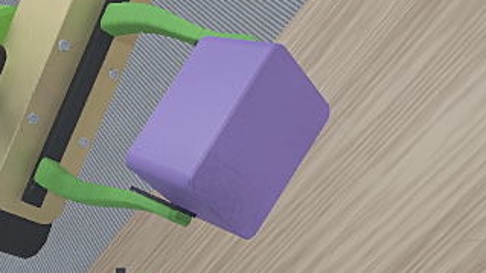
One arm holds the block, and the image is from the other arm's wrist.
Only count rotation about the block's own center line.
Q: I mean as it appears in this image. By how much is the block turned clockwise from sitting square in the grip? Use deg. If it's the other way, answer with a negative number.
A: 11

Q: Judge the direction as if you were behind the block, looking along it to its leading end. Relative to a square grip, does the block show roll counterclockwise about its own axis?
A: yes

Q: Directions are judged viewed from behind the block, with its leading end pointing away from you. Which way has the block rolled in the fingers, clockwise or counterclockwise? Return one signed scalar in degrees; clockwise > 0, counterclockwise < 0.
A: -11
